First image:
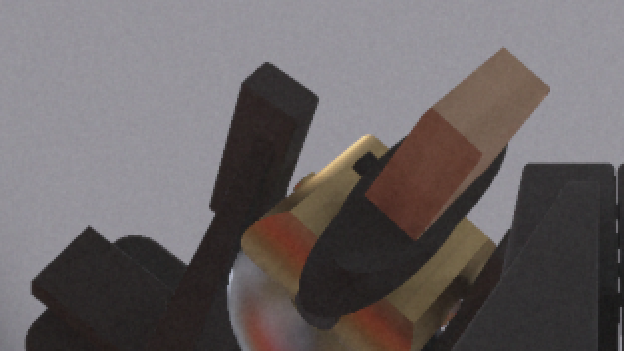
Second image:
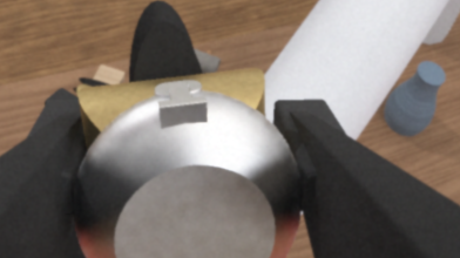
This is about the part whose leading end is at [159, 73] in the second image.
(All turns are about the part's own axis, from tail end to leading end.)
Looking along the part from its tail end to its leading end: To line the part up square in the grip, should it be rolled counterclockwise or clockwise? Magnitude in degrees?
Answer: clockwise, 4°
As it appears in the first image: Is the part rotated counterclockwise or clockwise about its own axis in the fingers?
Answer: clockwise
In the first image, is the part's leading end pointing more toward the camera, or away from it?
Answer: toward
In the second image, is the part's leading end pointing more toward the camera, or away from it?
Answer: away
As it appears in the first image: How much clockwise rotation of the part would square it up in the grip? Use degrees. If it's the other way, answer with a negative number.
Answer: -4
